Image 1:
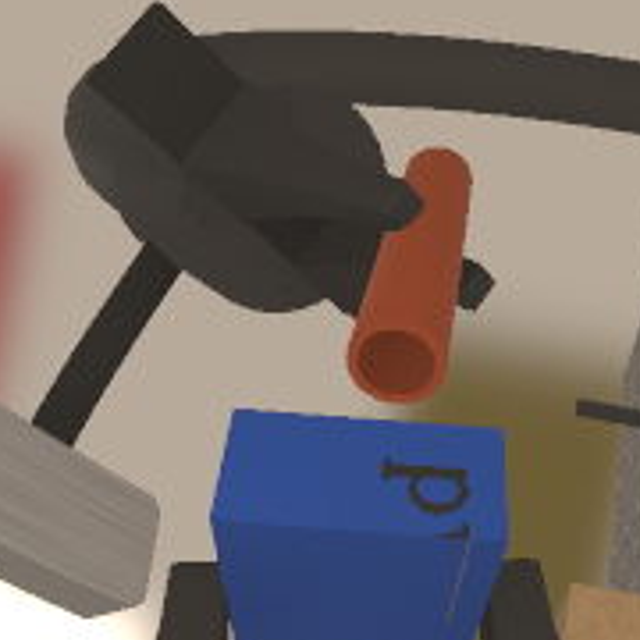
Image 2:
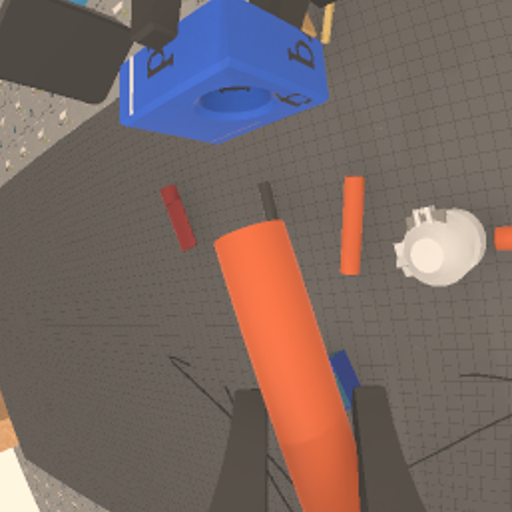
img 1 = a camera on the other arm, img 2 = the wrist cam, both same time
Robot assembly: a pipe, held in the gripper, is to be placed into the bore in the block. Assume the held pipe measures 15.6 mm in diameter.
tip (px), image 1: (395,363)
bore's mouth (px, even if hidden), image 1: (356,522)
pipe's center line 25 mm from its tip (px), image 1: (414,284)
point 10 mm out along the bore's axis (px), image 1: (361,463)
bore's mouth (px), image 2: (236,104)
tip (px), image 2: (249,233)
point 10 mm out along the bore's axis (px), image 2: (239,148)
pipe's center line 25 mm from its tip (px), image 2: (285,346)
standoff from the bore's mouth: 27.2 mm
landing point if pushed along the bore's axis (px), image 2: (239,113)
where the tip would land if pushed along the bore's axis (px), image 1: (387,512)
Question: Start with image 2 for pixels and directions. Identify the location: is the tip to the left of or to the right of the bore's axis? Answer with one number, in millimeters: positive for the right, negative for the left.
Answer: 0.6
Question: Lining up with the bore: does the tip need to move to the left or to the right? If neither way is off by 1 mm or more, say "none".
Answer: none
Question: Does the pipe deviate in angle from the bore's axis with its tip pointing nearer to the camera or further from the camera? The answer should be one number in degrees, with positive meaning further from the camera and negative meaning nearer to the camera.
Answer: 3
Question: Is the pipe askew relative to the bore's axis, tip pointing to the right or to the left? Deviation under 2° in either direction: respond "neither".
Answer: left
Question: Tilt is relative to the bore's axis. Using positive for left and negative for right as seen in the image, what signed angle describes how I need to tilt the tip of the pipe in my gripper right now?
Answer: -12°
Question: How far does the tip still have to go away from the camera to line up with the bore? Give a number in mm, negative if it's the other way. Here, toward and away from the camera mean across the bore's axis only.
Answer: -4.9
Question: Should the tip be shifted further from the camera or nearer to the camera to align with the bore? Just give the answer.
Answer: nearer
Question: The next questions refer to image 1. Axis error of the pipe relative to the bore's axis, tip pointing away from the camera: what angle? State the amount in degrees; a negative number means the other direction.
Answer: -11
